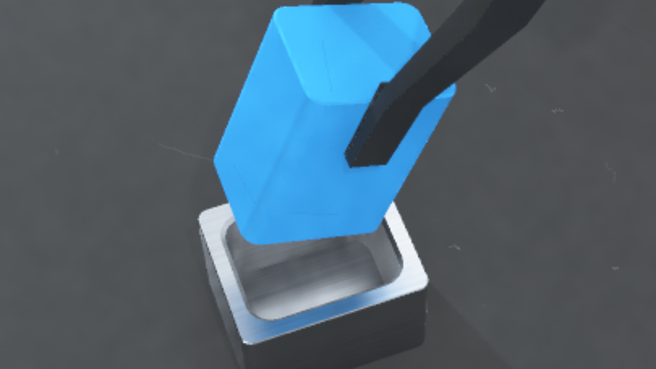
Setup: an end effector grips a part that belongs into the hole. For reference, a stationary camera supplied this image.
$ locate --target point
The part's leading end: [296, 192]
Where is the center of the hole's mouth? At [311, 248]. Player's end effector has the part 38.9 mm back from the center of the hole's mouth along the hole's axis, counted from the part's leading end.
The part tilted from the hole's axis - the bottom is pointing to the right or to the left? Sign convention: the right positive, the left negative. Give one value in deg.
-20.1
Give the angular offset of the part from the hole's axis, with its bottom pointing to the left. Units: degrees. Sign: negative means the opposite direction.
20.1
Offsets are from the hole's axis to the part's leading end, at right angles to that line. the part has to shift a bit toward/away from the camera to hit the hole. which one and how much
away, 1.1 mm
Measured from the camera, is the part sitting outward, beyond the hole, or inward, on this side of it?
Inward
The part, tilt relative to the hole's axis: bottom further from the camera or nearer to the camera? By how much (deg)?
5.8 deg nearer
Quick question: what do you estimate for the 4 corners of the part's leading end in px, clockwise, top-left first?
[211, 154], [342, 143], [380, 231], [246, 245]
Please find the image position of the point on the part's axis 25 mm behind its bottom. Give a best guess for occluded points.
[319, 144]
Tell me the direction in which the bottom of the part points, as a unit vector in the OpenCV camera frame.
[-0.31, 0.60, 0.74]
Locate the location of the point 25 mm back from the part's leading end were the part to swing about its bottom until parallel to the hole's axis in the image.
[292, 150]
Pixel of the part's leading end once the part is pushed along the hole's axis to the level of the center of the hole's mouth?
[301, 252]
